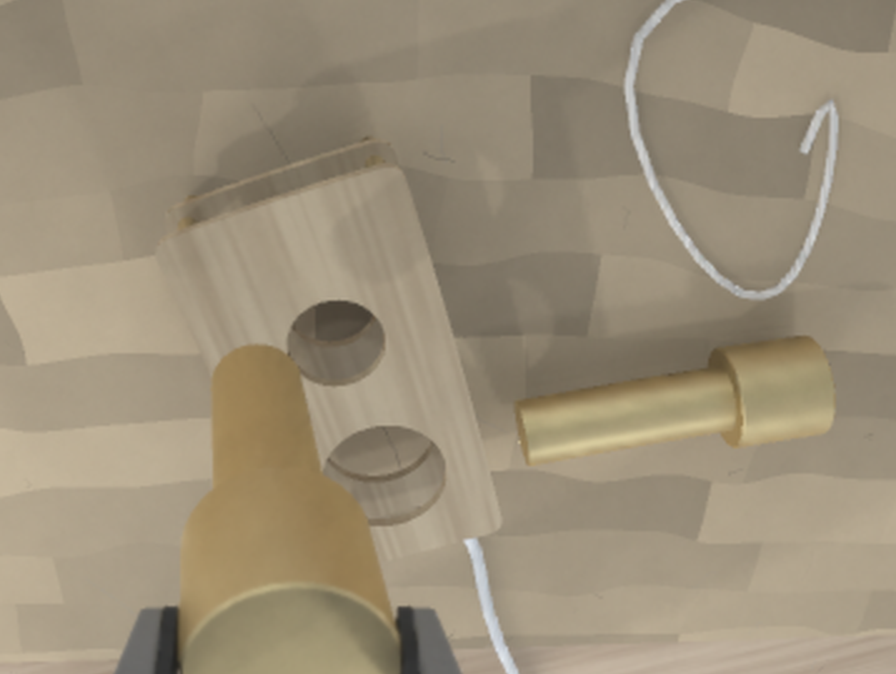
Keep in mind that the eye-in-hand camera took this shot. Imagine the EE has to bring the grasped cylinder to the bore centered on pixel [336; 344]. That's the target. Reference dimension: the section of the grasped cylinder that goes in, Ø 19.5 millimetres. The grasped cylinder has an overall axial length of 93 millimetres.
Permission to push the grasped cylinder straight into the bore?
Not yet. Swing the grasped cylinder's back end 4 degrees to the left and 6 degrees away from the viewer, pivoting on its tip. Move the grasped cylinder 18.5 mm to the right and 5.0 mm away from the viewer. Then slide it straight in.

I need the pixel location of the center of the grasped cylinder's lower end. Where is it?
(256, 385)

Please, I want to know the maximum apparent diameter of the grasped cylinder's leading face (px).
91

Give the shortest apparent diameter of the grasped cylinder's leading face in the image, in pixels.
81

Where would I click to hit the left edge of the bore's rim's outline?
(286, 346)

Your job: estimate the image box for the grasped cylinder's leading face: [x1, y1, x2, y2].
[210, 343, 301, 426]

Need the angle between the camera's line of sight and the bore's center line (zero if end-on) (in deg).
28

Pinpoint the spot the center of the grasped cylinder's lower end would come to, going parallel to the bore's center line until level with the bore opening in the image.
(257, 330)

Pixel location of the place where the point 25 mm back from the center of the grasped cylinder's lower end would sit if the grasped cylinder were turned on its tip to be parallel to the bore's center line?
(255, 451)

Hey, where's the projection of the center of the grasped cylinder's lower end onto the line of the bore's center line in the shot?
(343, 400)
